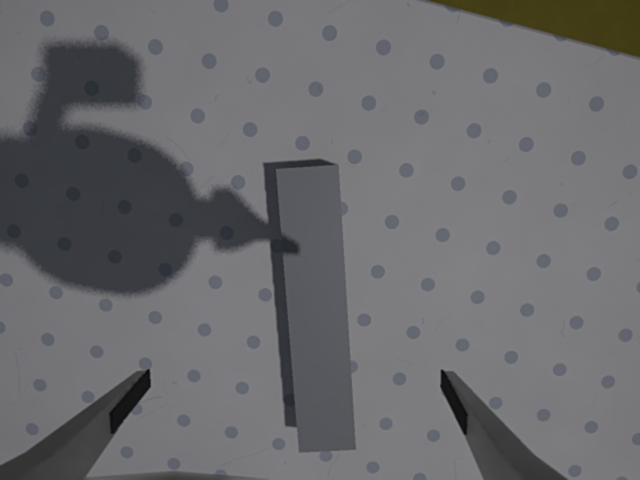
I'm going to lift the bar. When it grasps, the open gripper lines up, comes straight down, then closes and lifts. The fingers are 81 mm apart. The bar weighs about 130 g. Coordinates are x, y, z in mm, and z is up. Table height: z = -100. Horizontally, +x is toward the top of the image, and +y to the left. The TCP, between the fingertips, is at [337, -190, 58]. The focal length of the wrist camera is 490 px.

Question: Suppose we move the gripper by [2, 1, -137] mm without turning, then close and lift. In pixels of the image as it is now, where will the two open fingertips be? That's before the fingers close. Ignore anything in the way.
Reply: [237, 267] and [383, 267]

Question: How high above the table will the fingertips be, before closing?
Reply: 21 mm

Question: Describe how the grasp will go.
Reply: It's held firmly, and lifts cleanly.

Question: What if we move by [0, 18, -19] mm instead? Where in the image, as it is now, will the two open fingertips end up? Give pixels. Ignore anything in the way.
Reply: [116, 352] and [370, 352]

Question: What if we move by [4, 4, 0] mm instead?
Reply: [135, 364] and [426, 365]
